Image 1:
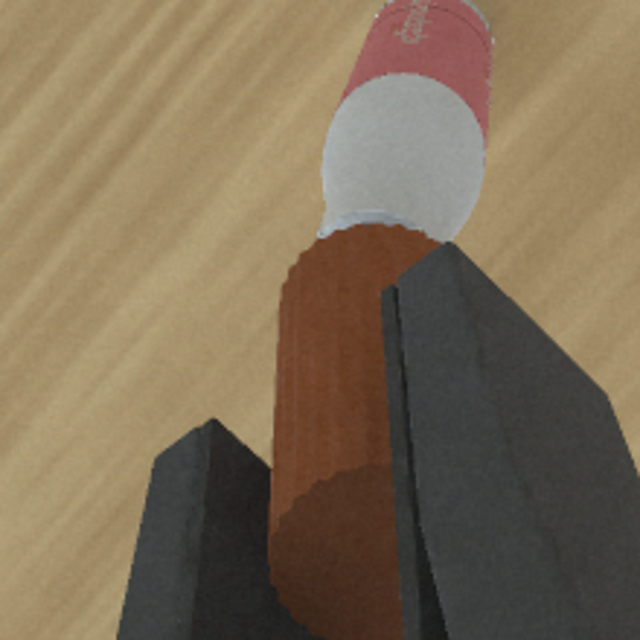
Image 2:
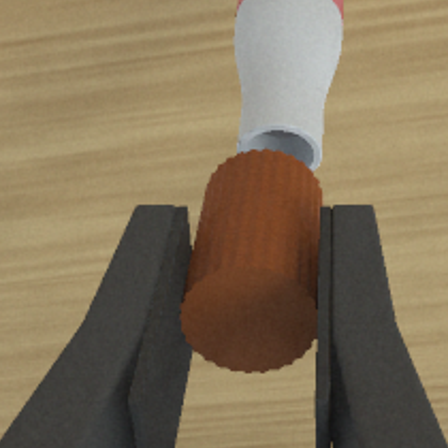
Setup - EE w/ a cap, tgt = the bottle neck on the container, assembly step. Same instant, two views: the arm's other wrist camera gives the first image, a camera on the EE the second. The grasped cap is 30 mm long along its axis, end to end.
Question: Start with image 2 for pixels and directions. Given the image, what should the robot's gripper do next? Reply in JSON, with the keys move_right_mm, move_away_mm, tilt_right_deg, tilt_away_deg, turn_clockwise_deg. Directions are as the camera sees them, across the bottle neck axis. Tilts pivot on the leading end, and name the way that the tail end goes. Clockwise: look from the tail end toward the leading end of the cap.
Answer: {"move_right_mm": 1.9, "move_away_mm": -0.8, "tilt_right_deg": 1, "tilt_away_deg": 14, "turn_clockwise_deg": 0}
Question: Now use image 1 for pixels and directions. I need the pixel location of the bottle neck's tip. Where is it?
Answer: (375, 276)
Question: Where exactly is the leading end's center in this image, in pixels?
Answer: (375, 305)
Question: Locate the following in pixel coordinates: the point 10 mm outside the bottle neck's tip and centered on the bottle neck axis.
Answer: (364, 323)
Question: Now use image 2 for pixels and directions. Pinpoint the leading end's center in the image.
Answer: (264, 198)
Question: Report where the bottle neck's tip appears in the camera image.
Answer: (279, 155)
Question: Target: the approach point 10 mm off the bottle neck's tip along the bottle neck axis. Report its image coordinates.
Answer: (275, 198)
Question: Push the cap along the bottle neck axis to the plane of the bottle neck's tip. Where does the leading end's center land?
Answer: (268, 157)
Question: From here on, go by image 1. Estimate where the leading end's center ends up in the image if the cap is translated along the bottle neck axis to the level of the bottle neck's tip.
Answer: (385, 261)
